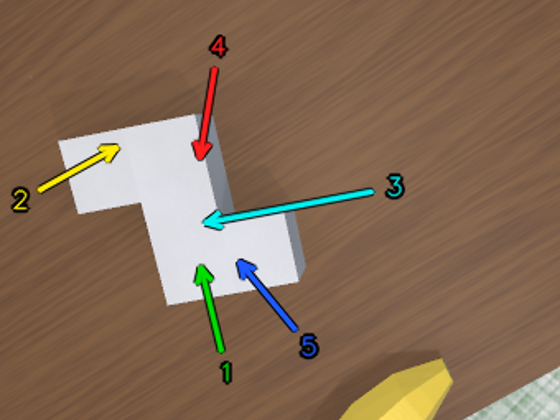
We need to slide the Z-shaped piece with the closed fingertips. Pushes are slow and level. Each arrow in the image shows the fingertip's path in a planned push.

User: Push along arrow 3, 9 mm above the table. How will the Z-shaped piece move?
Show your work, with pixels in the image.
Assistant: The push goes from [371, 191] to [206, 222].
In the image, it goes mostly left.
The center of mass is at [190, 208]. Projected to the push's height, it's at [194, 206].
The push's line passes below the center of mass.
Pushing left, below the center of mass, turns it clockwise.
Answer: It slides, and turns clockwise by about 25° (seen from above).
